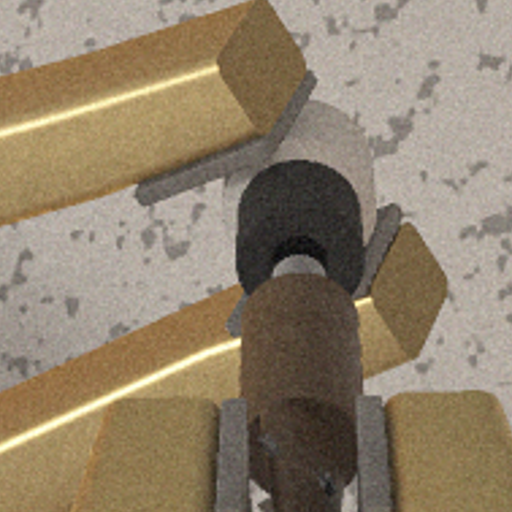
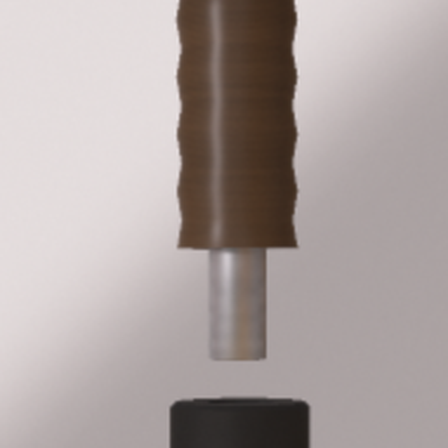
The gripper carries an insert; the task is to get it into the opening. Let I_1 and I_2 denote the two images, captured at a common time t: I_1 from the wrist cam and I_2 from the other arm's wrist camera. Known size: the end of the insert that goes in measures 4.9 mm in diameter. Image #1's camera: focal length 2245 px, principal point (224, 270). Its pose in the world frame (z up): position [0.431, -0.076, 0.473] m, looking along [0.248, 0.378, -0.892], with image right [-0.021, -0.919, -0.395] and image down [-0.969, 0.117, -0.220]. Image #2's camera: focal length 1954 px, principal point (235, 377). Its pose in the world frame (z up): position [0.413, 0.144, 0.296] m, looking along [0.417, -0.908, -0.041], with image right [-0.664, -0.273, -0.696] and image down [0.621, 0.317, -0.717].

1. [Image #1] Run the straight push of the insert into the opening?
Yes. It's lined up and straight, so guide it straight in.
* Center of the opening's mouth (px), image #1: (300, 263)
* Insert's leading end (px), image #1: (299, 278)
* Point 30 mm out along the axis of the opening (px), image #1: (302, 424)
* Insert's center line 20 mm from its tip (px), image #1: (301, 384)
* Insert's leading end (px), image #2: (237, 359)
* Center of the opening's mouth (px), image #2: (240, 401)
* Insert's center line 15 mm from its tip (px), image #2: (237, 181)
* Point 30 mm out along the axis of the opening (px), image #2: (238, 44)
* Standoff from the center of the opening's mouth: 4 mm
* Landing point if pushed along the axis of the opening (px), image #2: (237, 401)
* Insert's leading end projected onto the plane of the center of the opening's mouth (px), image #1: (298, 261)
